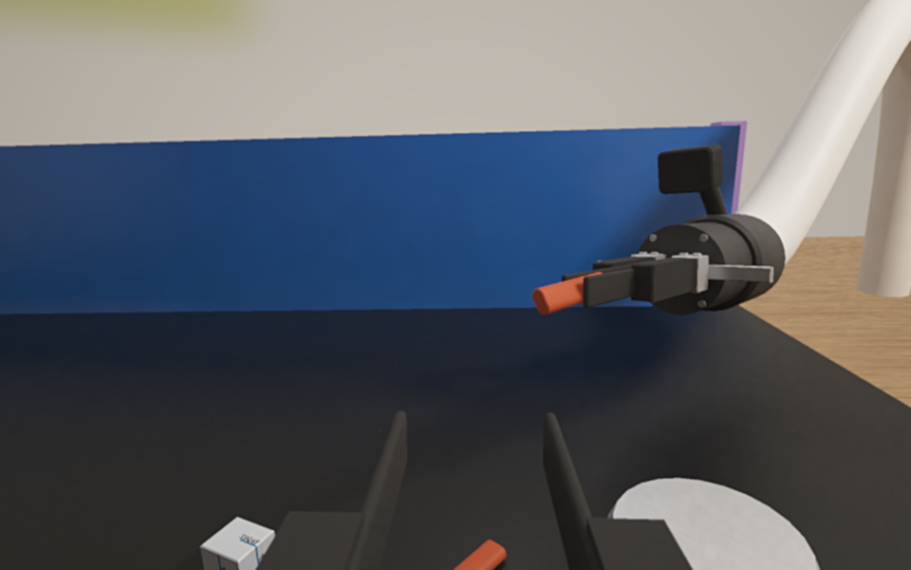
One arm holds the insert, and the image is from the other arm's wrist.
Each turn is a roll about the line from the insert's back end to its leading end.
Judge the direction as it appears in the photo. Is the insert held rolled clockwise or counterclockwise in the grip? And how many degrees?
Counterclockwise, 27 deg

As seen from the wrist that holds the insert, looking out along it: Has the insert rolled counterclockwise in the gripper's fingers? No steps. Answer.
No
